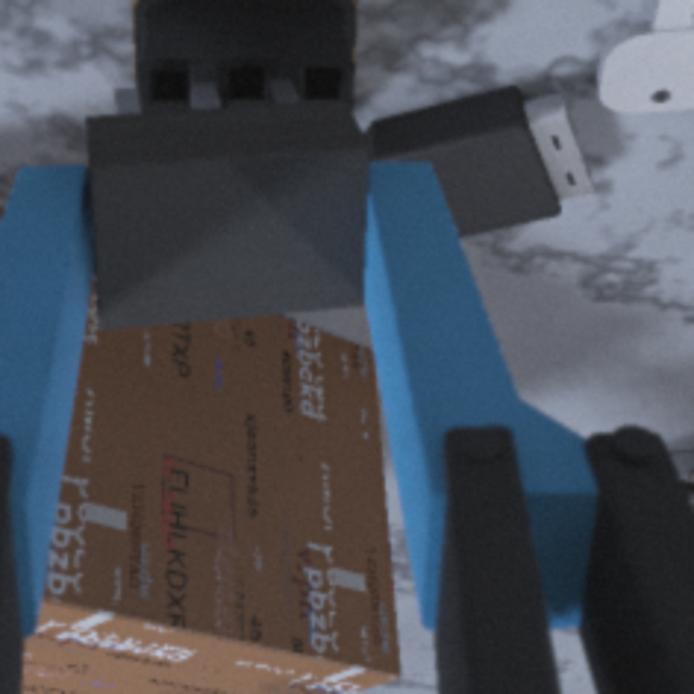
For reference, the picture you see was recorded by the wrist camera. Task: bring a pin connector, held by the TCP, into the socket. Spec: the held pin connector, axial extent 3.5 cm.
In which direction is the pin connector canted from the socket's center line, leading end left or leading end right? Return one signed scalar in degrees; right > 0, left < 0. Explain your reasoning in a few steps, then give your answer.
Leading end at (203, 128)
30 mm back along its center line: (228, 223)
If it were straight, that would be at (200, 237)
The difference has a component of 27.8 px right
At about 7.28 px/mm, that's 27.8 / 7.28 = 3.8 mm
Its rear end leans asin(3.8 / 30) = 7° that way, so its leading end points left
Answer: -7
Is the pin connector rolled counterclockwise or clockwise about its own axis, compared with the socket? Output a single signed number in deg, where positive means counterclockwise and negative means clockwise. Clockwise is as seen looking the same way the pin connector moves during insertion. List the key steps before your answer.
Across its leading end, its midline runs from (115, 134) to (289, 122)
Matched to the socket, that would run from (115, 134) to (289, 122)
So it's rolled about 0°
Answer: 0
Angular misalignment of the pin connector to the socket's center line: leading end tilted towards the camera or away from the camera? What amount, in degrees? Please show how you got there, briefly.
If it were straight, the pin connector would be seen about 30° from end-on
It's seen about 27° from end-on
Its rear end leans 30 - 27 = 3° towards the camera, so its leading end points away from the camera
Answer: Away, 3 degrees
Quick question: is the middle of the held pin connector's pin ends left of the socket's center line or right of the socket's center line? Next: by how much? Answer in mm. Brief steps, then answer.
Leading end at (203, 128), socket at (247, 119)
Gap along the axis ≈ 3.7 mm
Pushed straight in, it lands at (203, 117)
Its miss has a component of 43.4 px left
Scale that way ≈ 6.22 px/mm
Offset = 43.4 / 6.22 = 7.0 mm
Answer: Left, 7.0 mm
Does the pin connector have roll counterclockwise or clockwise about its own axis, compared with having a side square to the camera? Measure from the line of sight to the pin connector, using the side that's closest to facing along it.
Clockwise
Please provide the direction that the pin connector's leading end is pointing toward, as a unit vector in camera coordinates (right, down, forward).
[-0.15, -0.38, 0.91]
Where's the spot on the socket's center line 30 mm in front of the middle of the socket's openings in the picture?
(251, 225)
